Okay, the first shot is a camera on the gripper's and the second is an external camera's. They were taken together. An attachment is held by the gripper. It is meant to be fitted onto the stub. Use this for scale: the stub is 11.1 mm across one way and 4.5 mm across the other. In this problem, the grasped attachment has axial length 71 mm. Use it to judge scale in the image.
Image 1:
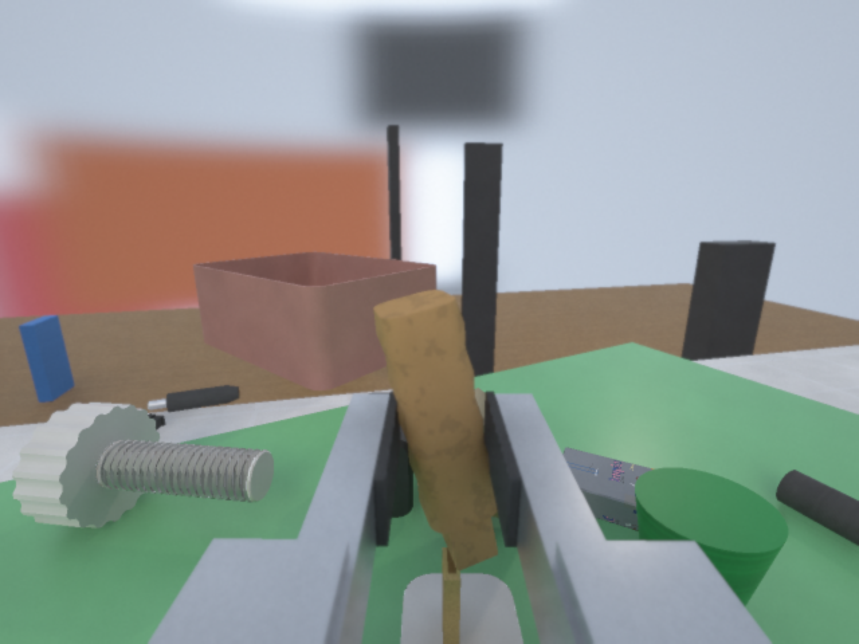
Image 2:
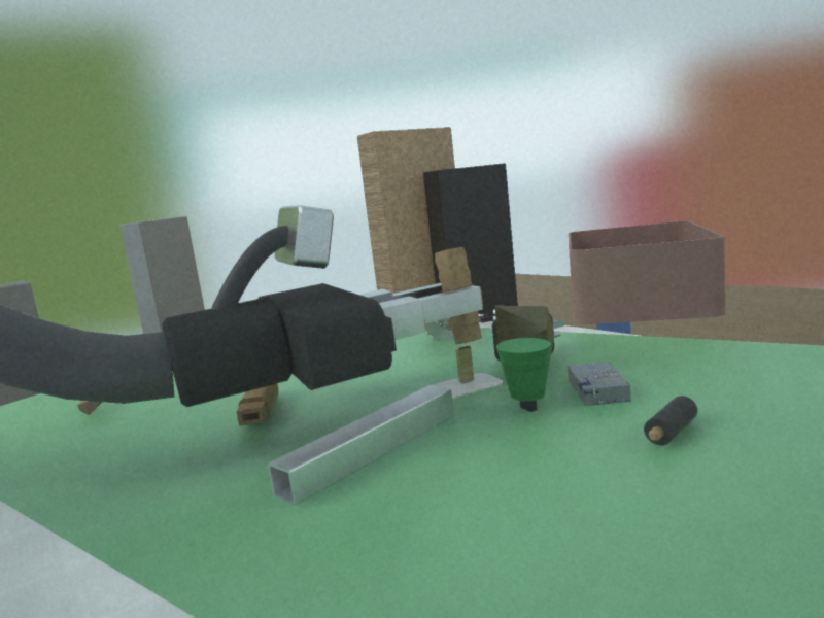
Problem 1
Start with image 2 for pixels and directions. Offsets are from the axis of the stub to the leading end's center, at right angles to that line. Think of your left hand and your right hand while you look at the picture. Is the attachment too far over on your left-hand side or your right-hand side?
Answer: It's too far over on the right-hand side.
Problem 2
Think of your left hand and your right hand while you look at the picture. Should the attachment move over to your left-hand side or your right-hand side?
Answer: It should move over to the left-hand side.
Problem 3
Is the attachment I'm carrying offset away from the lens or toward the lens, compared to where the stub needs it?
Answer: It's offset toward the lens.
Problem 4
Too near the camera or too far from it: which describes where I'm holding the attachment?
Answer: Too near the camera.
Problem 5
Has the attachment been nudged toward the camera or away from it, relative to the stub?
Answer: Toward it
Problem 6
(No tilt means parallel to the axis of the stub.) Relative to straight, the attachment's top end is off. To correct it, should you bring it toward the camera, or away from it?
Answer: toward
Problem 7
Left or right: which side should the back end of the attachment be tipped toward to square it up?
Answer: Right
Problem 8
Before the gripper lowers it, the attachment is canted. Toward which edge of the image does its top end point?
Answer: Left
